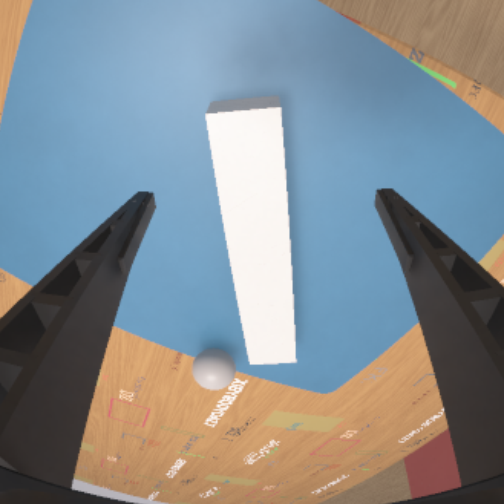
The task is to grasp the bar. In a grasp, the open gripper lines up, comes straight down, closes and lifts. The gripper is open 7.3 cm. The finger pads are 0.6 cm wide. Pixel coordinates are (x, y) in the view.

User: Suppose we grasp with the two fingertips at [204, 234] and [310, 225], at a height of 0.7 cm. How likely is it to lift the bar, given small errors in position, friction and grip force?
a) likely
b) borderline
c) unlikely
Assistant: a
